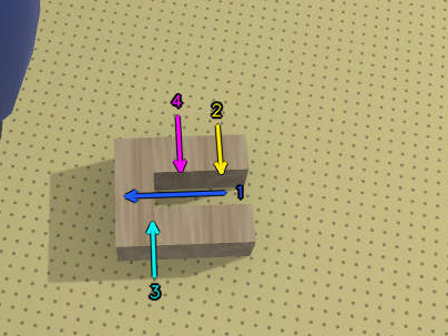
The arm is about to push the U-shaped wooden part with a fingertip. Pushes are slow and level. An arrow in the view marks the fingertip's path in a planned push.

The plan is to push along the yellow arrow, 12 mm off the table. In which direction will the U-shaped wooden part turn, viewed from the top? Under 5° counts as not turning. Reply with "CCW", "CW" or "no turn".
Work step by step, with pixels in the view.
The push goes from (217, 125) to (221, 172).
In the view, it goes mostly down.
The center of mass is at (176, 197).
The push's line passes right of the center of mass.
Pushing down, right of the center of mass, turns it clockwise.
Answer: CW
